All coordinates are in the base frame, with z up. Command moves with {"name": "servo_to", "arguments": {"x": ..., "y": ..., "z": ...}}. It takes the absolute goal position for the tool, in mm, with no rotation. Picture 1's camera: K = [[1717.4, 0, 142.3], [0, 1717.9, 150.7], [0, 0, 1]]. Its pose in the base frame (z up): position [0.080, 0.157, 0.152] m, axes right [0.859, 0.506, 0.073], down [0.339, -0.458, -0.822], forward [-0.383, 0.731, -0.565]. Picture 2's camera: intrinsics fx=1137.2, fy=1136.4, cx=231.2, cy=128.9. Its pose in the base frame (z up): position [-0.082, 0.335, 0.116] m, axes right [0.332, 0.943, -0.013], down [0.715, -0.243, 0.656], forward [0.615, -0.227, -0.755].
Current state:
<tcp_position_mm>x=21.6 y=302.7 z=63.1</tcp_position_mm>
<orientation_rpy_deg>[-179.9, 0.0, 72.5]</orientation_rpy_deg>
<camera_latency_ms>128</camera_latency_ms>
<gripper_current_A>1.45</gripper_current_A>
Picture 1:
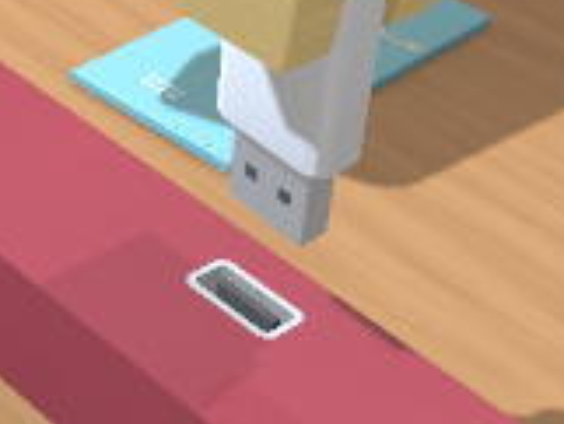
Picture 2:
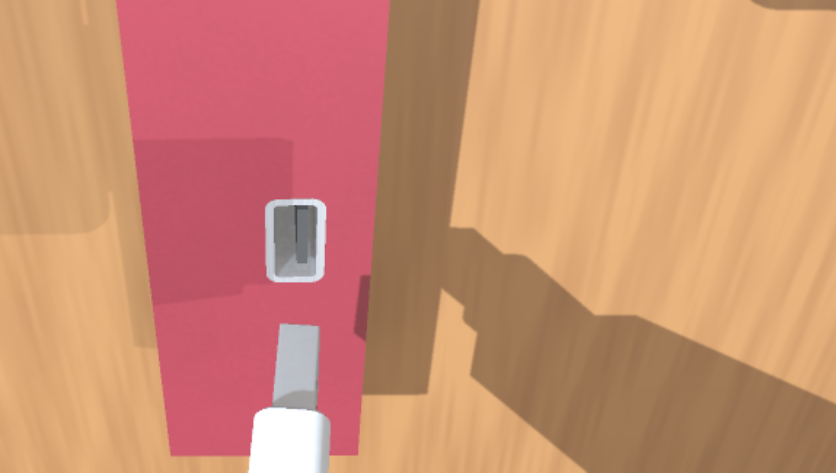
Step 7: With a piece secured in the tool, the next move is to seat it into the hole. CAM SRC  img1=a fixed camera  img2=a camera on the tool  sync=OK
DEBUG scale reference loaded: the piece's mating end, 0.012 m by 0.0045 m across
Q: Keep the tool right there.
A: {"name": "servo_to", "arguments": {"x": 21.6, "y": 302.7, "z": 63.1}}
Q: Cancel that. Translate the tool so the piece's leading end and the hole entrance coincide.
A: {"name": "servo_to", "arguments": {"x": 18.7, "y": 303.6, "z": 48.3}}
